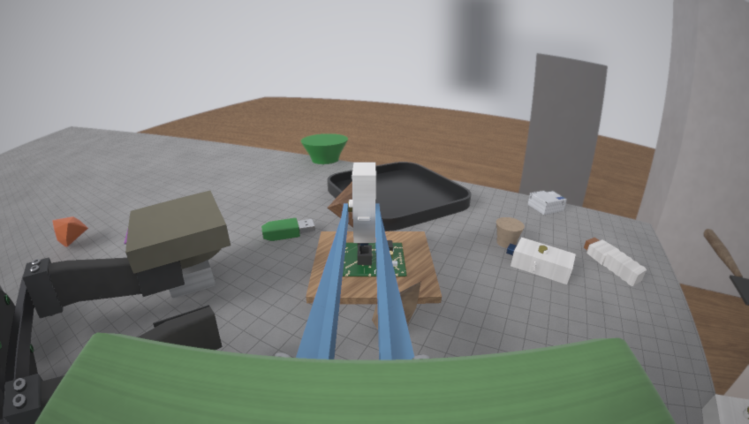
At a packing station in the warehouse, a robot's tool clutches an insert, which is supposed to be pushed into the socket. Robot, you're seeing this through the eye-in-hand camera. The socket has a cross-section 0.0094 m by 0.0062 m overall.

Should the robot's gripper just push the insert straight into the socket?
Yes. It's lined up and straight, so slide it straight in.
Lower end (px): (364, 242)
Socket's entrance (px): (364, 249)
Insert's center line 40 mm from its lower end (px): (364, 181)
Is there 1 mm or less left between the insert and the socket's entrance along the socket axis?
No
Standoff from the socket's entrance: 5 mm
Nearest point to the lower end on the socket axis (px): (364, 242)
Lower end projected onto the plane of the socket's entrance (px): (364, 249)
